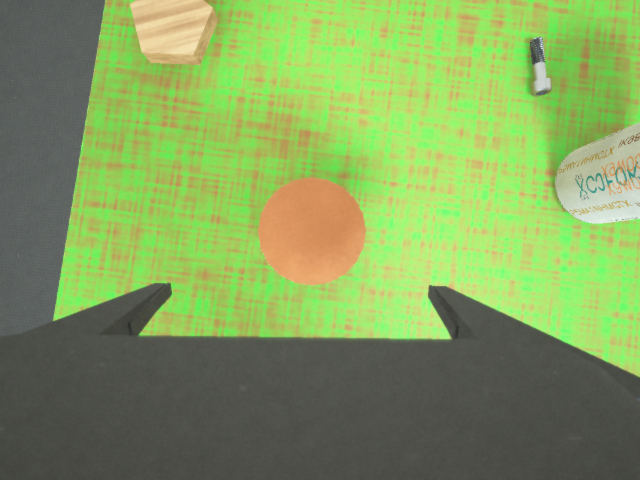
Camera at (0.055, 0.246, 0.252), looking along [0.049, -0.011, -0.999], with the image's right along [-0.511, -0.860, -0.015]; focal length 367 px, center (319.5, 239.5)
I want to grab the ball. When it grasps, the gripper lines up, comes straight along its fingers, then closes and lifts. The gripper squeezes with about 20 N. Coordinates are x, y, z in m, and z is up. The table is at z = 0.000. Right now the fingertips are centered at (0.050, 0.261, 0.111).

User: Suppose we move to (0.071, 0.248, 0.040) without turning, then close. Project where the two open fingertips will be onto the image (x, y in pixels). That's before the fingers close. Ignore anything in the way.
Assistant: (224, 234) and (393, 236)

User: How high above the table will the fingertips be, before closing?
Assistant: 0.040 m

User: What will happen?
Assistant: It's held firmly, and lifts cleanly.
